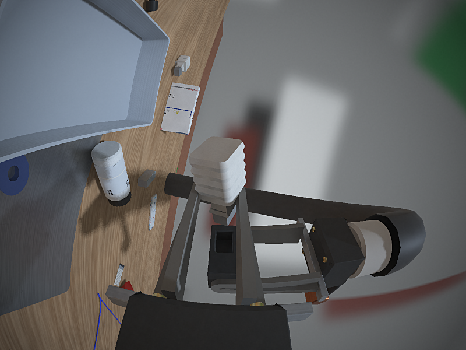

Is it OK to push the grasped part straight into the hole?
Not yet. Swing the grasped part's rear end 8° to the right and 4° away from the viewer, pivoting on its tip. Twist it 24° anticlockwise, as seen from its rear end. Move the grasped part 6.7 mm toward the viewer. Then slide it straight in.
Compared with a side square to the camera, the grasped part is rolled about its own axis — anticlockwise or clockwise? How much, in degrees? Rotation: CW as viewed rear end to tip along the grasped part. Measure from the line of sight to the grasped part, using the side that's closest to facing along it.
31° clockwise
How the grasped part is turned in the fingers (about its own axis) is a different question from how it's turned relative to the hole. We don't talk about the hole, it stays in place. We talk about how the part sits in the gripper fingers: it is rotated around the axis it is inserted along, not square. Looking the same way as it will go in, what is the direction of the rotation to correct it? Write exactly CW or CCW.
CCW
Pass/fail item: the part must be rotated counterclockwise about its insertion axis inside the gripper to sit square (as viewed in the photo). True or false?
True
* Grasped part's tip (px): (226, 215)
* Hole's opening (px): (224, 240)
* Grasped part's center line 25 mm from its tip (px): (222, 190)
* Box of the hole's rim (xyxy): [215, 230, 233, 252]
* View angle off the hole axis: 38°
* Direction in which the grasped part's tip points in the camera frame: [0.08, 0.81, 0.59]
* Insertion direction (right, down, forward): [-0.07, 0.84, 0.54]
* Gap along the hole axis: 22.5 mm
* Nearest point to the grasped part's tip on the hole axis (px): (225, 222)
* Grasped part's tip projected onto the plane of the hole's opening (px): (225, 234)
